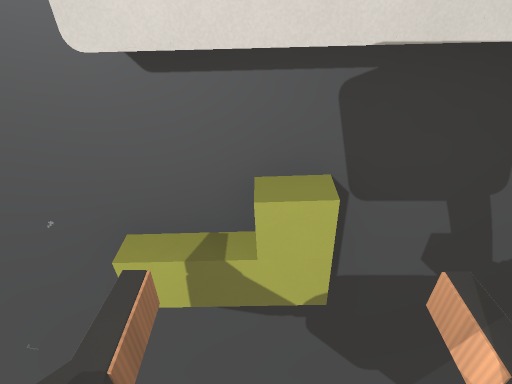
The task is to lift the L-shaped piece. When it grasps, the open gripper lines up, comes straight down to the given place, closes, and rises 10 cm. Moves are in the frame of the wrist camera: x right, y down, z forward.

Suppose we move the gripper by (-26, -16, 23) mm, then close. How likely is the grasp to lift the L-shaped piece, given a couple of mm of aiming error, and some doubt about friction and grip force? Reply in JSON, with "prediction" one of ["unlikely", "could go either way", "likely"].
{"prediction": "could go either way"}

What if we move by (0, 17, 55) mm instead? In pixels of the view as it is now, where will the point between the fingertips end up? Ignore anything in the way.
(279, 287)

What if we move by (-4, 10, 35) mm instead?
(272, 286)
